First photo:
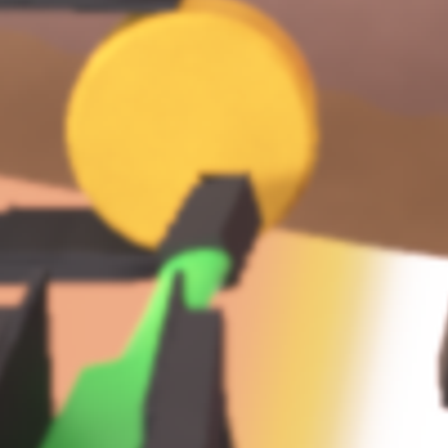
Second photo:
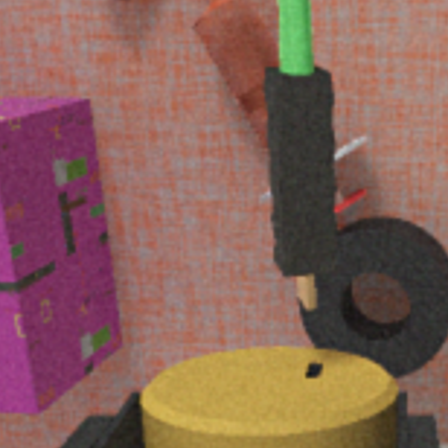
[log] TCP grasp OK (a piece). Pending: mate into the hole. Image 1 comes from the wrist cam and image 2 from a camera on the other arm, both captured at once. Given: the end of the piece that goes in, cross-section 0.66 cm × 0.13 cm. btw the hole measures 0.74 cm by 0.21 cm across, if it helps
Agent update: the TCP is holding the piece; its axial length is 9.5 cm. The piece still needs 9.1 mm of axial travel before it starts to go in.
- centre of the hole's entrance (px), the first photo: (223, 179)
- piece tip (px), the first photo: (233, 193)
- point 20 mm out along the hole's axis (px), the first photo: (216, 224)
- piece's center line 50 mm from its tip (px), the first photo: (165, 334)
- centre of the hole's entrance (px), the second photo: (314, 370)
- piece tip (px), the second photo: (307, 302)
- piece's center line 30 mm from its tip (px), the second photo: (297, 69)
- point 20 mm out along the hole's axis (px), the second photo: (310, 224)
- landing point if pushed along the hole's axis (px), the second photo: (309, 366)
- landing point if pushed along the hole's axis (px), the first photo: (235, 173)
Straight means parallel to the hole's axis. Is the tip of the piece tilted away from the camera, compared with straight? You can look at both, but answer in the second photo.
Yes
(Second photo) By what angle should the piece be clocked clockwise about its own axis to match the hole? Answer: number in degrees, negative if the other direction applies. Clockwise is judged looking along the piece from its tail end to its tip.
+16.0
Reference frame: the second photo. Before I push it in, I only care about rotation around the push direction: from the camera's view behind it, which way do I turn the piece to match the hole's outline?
Clockwise
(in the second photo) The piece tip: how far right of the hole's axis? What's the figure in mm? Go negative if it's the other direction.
-0.7
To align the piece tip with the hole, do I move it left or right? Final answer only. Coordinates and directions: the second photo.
right
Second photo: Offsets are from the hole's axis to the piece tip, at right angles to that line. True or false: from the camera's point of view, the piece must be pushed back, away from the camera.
False
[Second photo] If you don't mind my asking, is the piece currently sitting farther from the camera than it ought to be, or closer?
farther
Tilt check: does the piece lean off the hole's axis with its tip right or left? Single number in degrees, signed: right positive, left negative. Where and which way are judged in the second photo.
+0.6
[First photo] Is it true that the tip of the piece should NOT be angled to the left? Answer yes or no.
no
